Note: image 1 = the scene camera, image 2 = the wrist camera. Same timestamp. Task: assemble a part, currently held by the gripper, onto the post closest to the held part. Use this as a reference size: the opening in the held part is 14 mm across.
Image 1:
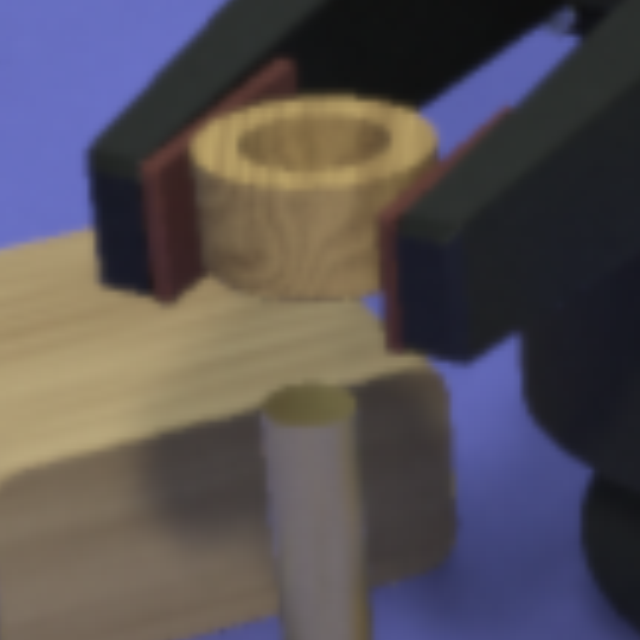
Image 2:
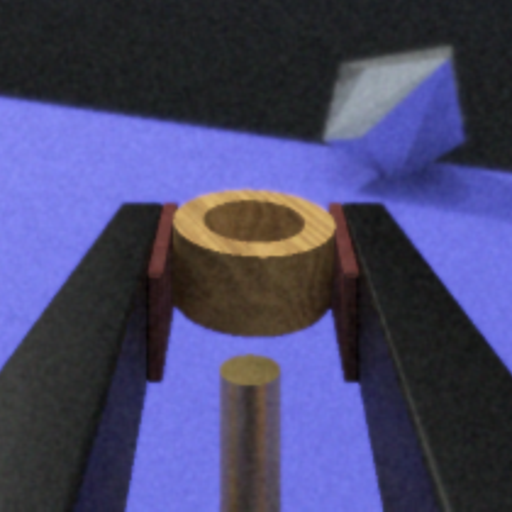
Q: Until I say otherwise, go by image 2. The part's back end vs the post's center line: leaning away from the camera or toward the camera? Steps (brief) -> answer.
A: Bottom at [251, 296]
10 mm back along its center line: [254, 225]
If it were straight, that would be at [251, 223]
The difference has a component of 1.4 px toward the camera
At about 2.67 px/mm, that's 1.4 / 2.67 = 0.5 mm
Its back end leans asin(0.5 / 10) = 3° that way, so its bottom points away from the camera
So: Toward
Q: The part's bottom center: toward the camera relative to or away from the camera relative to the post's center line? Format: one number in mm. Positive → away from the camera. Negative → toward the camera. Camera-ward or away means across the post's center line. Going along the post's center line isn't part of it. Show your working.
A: Image 2: bottom at [251, 296], post at [250, 369]
Image 1: bottom at [324, 256], post at [308, 405]
Let g be the gap along the axis, d the offset away from image 2's camera, and s the offset to the right in image 2
s ≈ 0.2 mm
In image 2 it looks 8.9 mm out along the axis: 0.89 g + 0.45 d = 8.9
In image 1 it looks 13.2 mm out along the axis: 0.89 g - 0.39 d + 0.24 s = 13.2
Solving: g = 12.6 mm, d = -5.1 mm
So: -5.1
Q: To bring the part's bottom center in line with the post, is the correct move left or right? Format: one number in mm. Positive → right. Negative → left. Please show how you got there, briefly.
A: Bottom at [251, 296], post at [250, 369]
Gap along the axis ≈ 12.5 mm
Pushed straight on, it lands at [251, 388]
Its miss has a component of 1.1 px right
Scale that way ≈ 7.16 px/mm
Offset = 1.1 / 7.16 = 0.2 mm
So: -0.2
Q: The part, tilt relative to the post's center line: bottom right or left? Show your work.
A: Bottom at [251, 296]
10 mm back along its center line: [254, 225]
If it were straight, that would be at [251, 223]
The difference has a component of 3.0 px right
At about 7.31 px/mm, that's 3.0 / 7.31 = 0.4 mm
Its back end leans asin(0.4 / 10) = 2° that way, so its bottom points left
So: Left
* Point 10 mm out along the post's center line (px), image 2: [250, 298]
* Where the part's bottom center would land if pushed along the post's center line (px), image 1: [334, 381]
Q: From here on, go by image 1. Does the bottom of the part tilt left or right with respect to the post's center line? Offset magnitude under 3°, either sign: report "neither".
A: neither
